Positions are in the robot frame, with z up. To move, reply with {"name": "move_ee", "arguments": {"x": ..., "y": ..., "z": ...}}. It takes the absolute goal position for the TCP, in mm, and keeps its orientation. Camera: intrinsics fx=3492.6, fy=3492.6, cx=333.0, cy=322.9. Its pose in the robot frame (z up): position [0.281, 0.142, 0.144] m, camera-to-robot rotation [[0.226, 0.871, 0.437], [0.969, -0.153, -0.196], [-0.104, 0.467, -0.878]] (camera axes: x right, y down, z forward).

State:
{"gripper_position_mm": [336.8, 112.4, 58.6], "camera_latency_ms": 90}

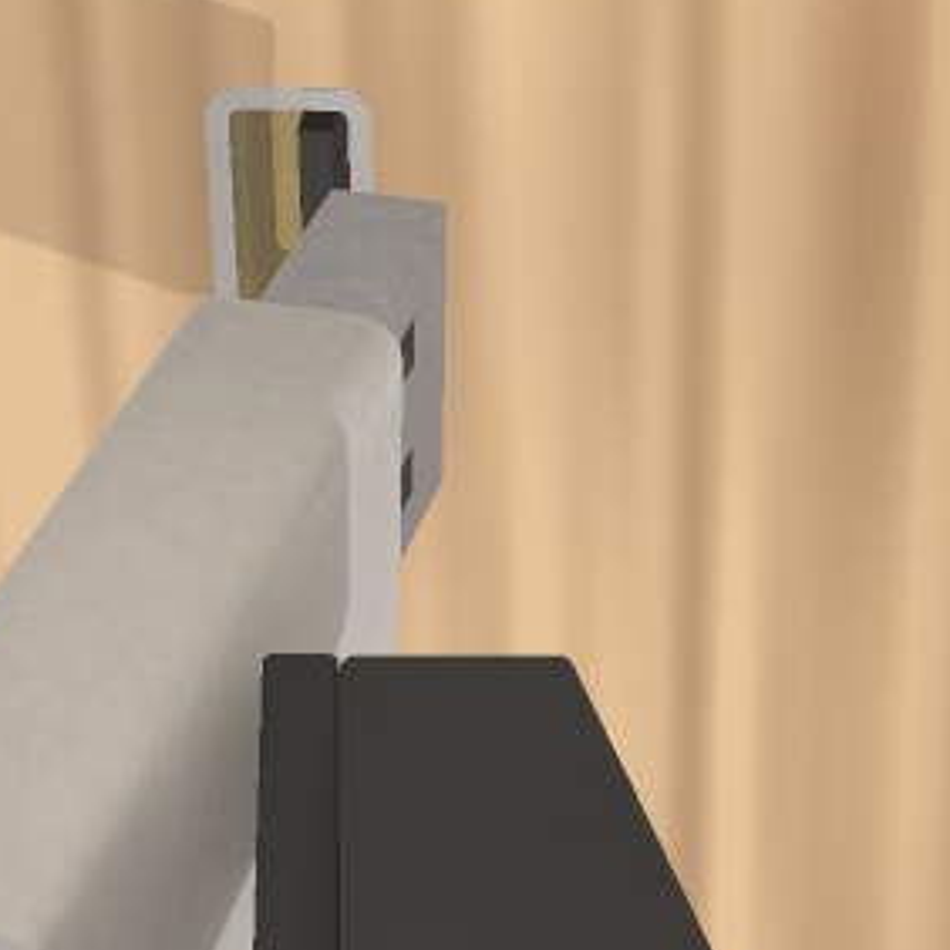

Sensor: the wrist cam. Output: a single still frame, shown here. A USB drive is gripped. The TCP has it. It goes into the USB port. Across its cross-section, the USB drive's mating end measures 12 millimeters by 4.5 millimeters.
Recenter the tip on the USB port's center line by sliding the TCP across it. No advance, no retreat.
{"name": "move_ee", "arguments": {"x": 336.7, "y": 107.7, "z": 58.6}}
